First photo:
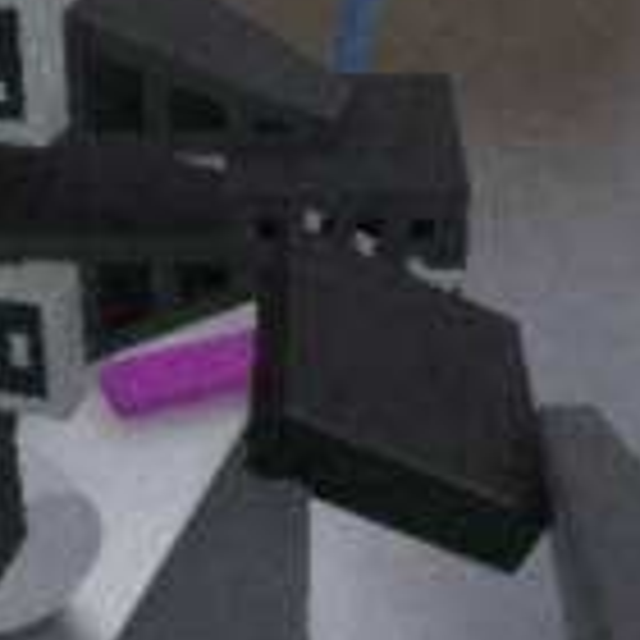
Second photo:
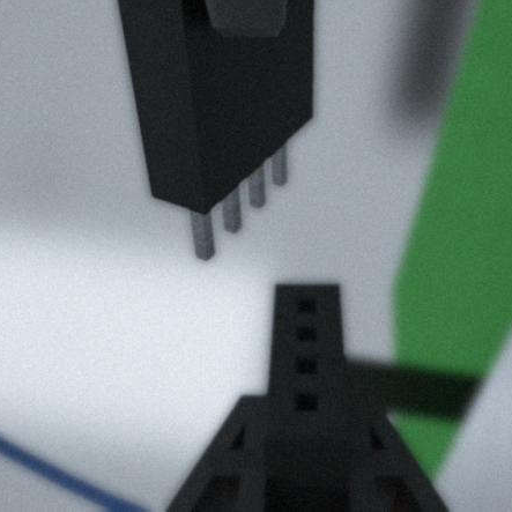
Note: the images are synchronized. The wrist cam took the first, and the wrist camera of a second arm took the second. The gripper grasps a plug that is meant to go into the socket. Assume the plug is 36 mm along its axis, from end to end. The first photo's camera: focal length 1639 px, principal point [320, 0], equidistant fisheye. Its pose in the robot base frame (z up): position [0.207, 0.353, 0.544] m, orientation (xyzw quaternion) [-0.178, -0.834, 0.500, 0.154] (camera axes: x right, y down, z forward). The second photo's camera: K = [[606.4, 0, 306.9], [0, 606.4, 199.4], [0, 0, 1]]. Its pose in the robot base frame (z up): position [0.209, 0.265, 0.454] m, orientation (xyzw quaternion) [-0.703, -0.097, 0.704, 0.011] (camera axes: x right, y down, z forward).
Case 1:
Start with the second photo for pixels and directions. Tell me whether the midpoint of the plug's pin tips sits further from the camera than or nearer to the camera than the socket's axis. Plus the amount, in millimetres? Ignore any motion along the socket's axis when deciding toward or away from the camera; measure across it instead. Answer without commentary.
3.8 mm further

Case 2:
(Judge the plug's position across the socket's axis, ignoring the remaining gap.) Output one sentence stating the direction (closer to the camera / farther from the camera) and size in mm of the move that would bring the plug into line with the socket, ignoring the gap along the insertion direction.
Move it 3.8 mm closer to the camera.

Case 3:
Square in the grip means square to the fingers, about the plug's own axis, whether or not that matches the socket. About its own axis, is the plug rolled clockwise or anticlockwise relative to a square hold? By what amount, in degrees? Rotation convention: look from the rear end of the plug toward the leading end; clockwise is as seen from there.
27° clockwise

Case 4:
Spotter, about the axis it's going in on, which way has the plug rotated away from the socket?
Clockwise

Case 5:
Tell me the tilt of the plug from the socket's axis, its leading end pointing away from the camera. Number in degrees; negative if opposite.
0

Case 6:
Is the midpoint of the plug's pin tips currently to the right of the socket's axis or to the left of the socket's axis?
left

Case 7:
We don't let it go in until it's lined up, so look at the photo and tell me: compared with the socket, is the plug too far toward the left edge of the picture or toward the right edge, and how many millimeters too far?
Toward the left edge, 6.6 mm
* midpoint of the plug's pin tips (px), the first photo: [386, 254]
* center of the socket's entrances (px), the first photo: [345, 231]
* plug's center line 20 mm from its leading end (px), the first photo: [395, 377]
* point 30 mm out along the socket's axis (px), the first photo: [350, 398]
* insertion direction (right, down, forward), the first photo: [0.00, -0.34, 0.94]
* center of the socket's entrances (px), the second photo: [307, 348]
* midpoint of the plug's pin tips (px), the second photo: [245, 216]
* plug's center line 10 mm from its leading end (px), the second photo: [240, 136]
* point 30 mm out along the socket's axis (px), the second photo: [307, 128]
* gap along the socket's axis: 17.3 mm
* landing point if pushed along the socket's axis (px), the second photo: [253, 328]
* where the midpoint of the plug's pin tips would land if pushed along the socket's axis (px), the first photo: [380, 169]
